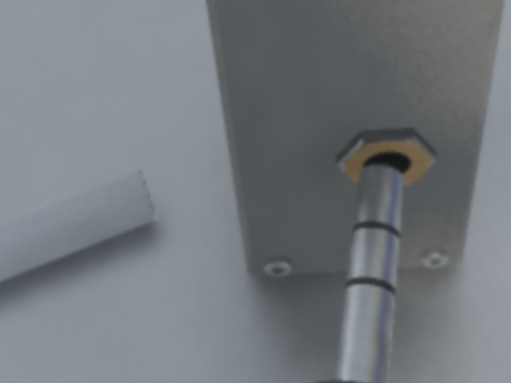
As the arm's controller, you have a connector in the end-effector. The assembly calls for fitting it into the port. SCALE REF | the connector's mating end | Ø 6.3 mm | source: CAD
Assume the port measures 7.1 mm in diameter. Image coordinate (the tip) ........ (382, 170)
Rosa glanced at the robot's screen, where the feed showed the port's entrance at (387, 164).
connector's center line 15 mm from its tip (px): (371, 275)
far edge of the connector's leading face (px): (383, 178)
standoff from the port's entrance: 2 mm
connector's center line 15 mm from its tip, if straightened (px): (394, 273)
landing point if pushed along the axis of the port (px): (380, 161)
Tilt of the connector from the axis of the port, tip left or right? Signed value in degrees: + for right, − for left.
12
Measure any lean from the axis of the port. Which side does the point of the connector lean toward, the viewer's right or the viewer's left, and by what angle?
The viewer's right, 12°
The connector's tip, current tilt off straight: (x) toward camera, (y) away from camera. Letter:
x
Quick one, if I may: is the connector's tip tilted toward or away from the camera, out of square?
Toward
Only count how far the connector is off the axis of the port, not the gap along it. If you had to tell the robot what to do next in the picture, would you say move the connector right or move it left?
I'd say move it right.
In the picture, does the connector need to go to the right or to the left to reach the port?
It needs to go to the right.
